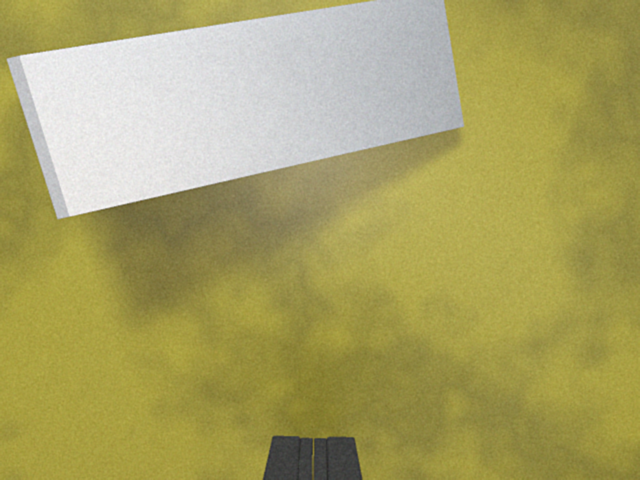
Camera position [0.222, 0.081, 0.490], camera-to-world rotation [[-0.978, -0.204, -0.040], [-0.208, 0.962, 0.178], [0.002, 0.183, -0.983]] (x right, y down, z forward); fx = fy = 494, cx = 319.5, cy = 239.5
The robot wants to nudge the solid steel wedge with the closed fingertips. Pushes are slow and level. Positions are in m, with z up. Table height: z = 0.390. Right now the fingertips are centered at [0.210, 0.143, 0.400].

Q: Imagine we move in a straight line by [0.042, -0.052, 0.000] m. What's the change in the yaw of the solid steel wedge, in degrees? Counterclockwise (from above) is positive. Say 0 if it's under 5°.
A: -19
